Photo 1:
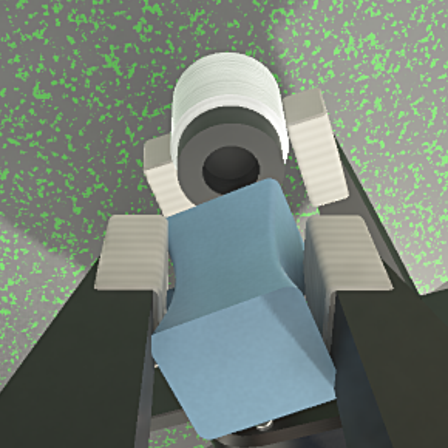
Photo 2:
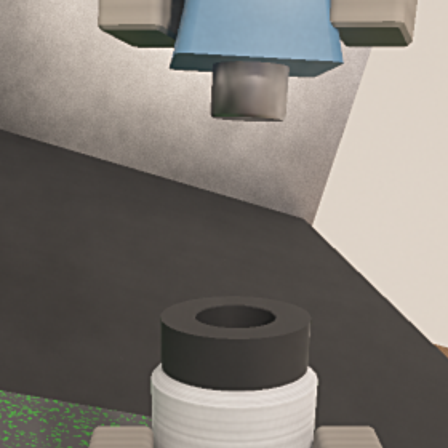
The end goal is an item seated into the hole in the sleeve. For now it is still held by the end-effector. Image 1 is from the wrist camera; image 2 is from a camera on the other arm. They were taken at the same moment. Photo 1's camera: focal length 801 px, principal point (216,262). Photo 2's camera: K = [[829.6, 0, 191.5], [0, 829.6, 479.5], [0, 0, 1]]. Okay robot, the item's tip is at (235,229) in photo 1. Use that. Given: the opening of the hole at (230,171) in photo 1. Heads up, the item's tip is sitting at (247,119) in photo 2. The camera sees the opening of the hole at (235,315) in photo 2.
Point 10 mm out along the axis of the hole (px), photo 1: (232,199)
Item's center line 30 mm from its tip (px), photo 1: (244,333)
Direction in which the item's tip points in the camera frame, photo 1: [-0.02, -0.51, 0.86]
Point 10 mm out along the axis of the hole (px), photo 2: (237,244)
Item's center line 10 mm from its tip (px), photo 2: (252,34)
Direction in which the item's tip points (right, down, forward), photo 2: [-0.04, 0.94, 0.35]
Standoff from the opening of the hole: 0.0254 m
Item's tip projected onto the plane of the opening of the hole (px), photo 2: (242,308)
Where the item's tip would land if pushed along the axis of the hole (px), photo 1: (230,153)
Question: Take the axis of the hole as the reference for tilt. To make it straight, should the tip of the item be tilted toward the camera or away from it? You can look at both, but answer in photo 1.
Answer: The tip should be tilted 7° toward the camera.
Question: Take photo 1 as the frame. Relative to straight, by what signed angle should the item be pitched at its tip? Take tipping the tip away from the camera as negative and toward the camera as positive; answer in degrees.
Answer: +7°
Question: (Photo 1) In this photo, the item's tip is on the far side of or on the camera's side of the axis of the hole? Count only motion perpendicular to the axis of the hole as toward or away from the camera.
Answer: Camera's side
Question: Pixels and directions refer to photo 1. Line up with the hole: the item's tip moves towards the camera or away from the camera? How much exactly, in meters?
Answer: Away, 0.0042 m
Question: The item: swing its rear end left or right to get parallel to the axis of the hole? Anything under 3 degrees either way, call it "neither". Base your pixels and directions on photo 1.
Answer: neither
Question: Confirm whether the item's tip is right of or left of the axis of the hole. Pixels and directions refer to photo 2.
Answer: Right
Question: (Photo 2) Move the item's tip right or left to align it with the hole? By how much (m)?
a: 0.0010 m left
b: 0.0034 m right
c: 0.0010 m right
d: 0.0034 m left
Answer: a
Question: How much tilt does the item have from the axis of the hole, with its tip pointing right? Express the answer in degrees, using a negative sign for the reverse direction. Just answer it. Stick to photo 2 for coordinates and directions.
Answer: -2
